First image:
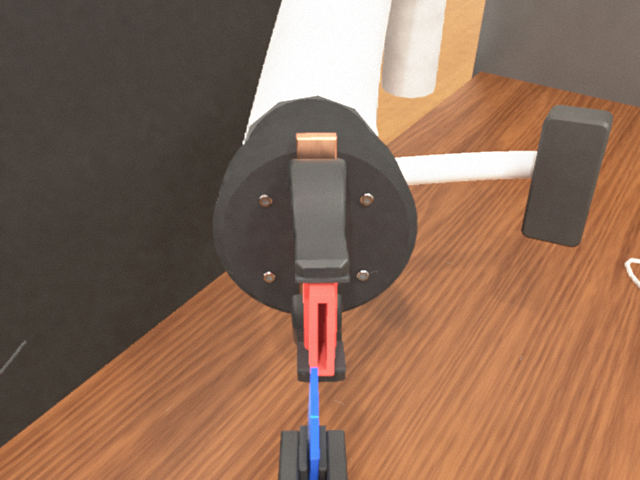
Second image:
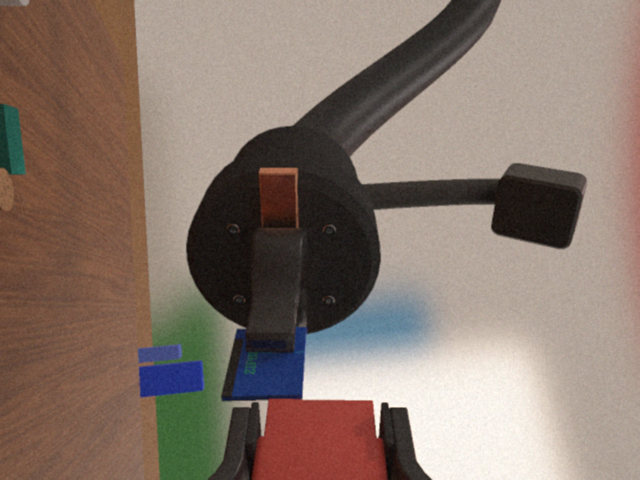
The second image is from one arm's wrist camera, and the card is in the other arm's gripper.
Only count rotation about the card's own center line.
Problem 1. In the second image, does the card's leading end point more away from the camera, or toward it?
Toward
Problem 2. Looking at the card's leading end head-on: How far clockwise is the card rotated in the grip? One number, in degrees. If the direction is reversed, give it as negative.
-3
